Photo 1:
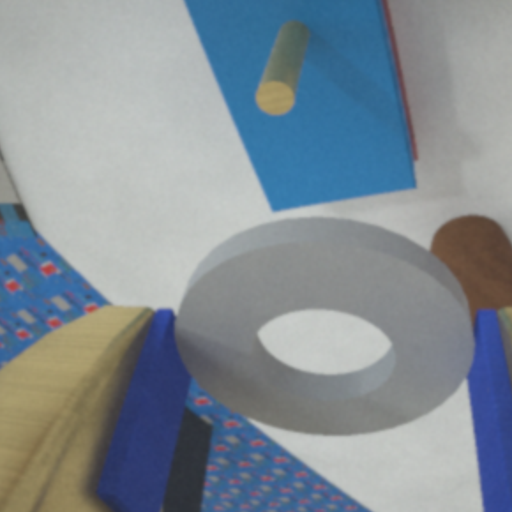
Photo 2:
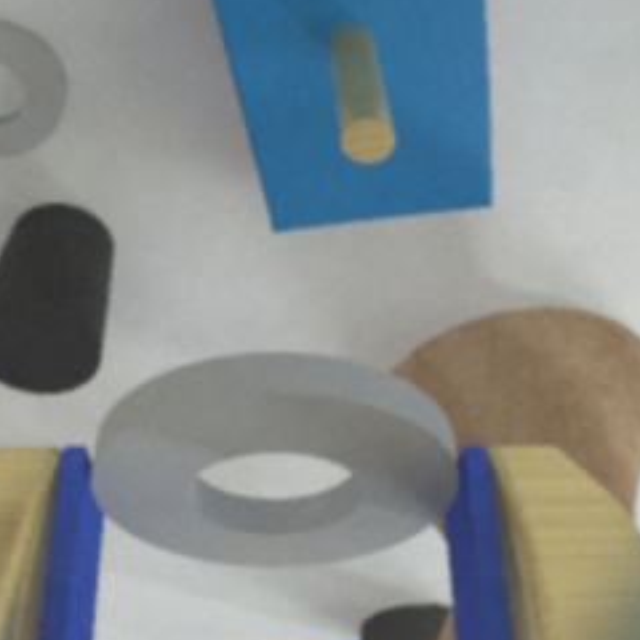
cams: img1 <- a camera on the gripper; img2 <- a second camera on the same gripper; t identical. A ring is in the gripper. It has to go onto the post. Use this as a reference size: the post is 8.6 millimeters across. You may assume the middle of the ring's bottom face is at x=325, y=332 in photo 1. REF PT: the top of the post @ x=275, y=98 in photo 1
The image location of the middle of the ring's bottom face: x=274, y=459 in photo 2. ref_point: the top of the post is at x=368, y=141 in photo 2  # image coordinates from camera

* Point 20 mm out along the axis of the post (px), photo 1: x=261, y=148
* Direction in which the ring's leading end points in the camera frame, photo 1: [0.00, -0.68, 0.73]
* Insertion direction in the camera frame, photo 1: [-0.01, -0.75, 0.66]
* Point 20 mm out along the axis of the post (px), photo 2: x=379, y=213
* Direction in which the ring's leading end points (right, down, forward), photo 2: [0.00, -0.88, 0.48]
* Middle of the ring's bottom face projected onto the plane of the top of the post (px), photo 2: x=276, y=139
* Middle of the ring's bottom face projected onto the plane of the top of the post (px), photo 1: x=341, y=95
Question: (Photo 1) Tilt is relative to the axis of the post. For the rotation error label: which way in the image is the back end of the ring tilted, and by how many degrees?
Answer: Left, 2°
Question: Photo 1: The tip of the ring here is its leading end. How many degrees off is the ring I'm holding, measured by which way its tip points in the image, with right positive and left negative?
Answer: 2°
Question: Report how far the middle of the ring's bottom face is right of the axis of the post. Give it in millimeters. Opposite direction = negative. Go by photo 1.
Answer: +14.4
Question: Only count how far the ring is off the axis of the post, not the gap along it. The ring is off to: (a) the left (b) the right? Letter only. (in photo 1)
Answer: b
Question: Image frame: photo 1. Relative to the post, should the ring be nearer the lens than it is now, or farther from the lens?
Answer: Farther
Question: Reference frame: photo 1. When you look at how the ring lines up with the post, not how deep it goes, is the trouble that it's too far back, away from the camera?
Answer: No
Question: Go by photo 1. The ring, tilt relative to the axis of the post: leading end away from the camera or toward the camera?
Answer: Away
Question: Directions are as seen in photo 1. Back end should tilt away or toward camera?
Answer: away
